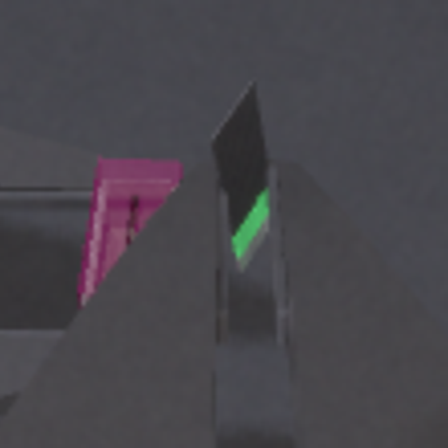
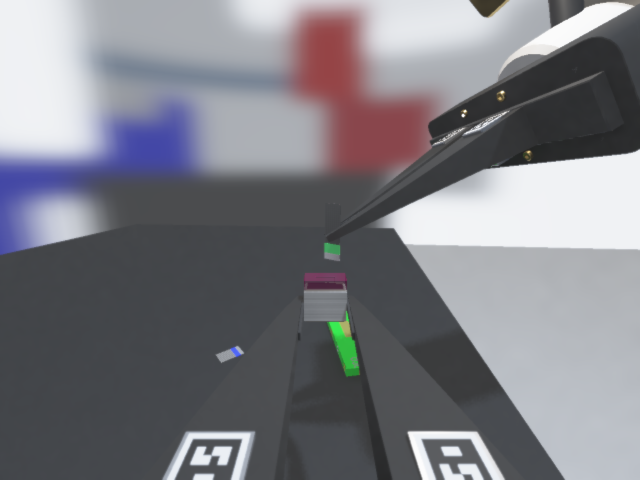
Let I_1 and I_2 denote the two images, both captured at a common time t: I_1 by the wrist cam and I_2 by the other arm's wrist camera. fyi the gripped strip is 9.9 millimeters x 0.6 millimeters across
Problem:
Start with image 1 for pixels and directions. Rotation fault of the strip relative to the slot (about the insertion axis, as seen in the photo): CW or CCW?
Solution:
CW
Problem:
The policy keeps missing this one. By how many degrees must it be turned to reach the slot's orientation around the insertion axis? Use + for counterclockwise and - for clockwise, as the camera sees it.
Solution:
29°
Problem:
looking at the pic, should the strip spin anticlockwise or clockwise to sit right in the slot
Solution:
anticlockwise
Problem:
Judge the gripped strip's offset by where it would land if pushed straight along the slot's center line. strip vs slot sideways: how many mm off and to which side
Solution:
18.5 mm, right
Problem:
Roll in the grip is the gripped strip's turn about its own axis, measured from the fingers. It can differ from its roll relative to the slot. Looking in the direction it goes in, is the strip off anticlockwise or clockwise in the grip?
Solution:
clockwise
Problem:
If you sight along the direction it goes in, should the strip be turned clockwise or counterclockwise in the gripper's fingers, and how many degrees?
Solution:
Counterclockwise, 32 degrees
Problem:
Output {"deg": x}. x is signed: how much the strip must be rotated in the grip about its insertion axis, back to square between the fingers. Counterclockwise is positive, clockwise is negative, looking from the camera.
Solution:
{"deg": 32}
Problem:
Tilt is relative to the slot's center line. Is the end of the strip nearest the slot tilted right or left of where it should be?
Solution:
right
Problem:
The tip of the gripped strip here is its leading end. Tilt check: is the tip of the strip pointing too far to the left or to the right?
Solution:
right
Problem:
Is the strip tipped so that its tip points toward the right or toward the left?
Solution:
Its tip points toward the right.
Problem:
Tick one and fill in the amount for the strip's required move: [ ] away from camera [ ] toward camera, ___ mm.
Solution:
Away from camera, 6.9 mm
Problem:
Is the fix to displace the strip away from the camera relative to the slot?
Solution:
Yes
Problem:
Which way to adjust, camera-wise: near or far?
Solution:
Far.
